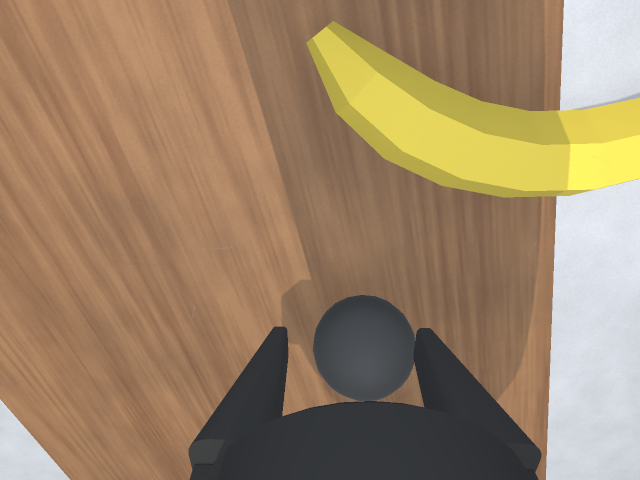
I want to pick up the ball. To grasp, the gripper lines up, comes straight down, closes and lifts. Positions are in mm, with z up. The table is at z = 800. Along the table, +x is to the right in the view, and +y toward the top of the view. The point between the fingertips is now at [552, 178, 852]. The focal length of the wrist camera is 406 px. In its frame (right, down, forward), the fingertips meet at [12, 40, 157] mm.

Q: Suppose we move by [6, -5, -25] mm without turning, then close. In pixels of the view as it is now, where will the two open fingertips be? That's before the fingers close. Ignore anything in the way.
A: [307, 310] and [417, 311]

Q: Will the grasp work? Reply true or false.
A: false

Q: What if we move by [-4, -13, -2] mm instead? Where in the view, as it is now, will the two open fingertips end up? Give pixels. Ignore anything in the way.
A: [279, 362] and [400, 363]

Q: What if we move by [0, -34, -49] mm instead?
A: [298, 327] and [390, 328]

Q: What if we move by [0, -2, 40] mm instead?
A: [276, 440] and [439, 442]

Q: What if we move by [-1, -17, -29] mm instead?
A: [293, 325] and [397, 326]

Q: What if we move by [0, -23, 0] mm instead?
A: [290, 384] and [408, 385]

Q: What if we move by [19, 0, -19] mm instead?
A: [336, 312] and [451, 313]

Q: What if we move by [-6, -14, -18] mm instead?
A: [279, 337] and [390, 338]
